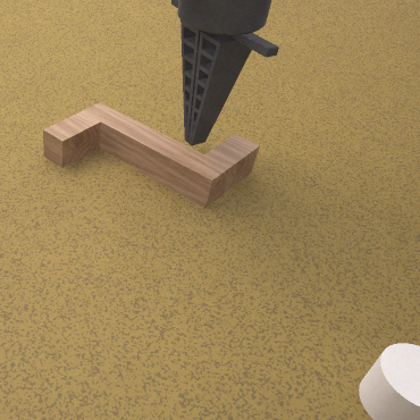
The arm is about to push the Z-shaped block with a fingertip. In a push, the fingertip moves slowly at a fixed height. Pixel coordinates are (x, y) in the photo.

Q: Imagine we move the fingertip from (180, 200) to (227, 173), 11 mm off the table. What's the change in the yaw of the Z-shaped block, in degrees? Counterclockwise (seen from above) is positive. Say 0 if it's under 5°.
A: 26
